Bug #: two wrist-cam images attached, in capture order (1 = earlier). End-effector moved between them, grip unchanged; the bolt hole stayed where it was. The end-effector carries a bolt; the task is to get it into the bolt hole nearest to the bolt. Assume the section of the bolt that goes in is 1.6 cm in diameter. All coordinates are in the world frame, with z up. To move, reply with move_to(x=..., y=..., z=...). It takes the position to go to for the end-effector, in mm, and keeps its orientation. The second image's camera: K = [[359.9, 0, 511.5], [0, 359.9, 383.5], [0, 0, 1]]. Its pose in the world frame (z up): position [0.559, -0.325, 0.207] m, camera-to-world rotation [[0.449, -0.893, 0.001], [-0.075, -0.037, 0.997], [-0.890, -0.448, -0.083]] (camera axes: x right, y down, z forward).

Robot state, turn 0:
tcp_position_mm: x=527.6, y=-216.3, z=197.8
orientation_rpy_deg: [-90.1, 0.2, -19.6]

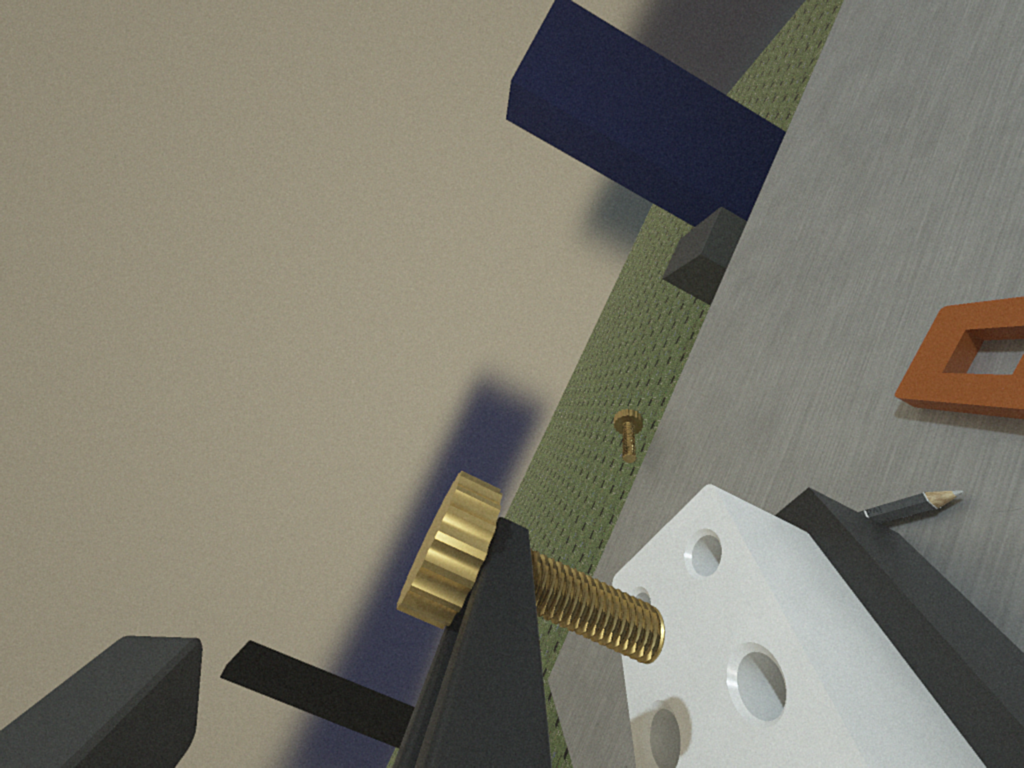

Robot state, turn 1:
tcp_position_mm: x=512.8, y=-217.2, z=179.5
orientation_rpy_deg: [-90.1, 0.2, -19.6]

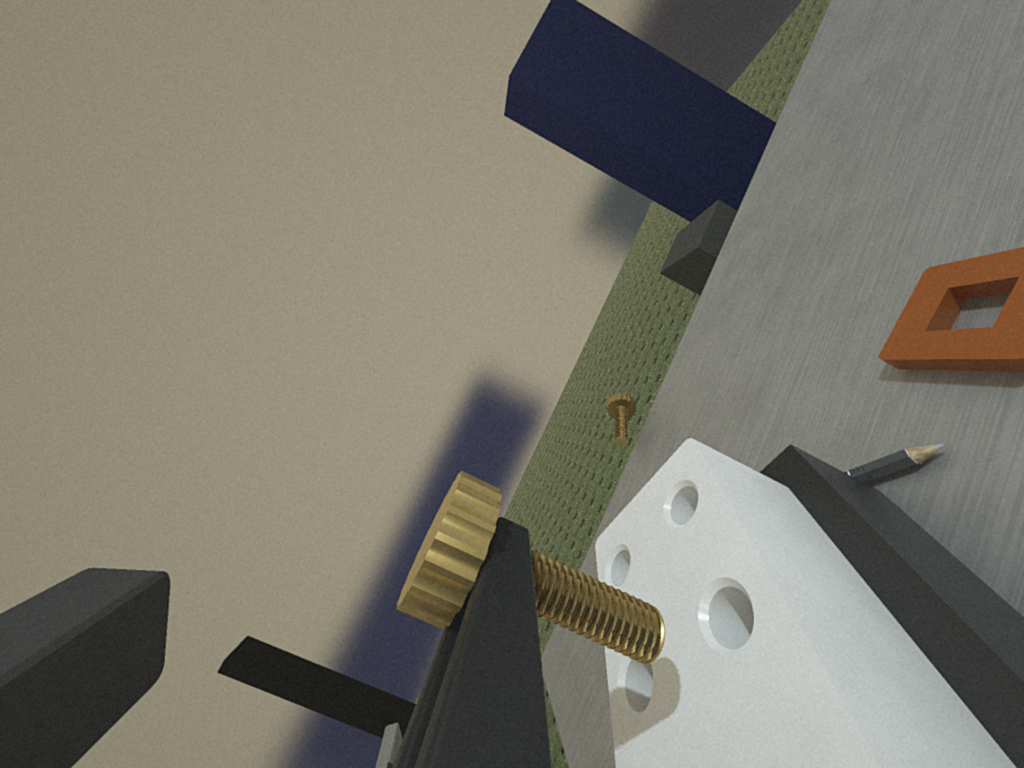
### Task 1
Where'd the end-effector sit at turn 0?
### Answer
x=527.6, y=-216.3, z=197.8
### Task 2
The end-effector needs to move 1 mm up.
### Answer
move_to(x=512.8, y=-217.2, z=180.5)
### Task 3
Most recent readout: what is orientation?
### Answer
[-90.1, 0.2, -19.6]
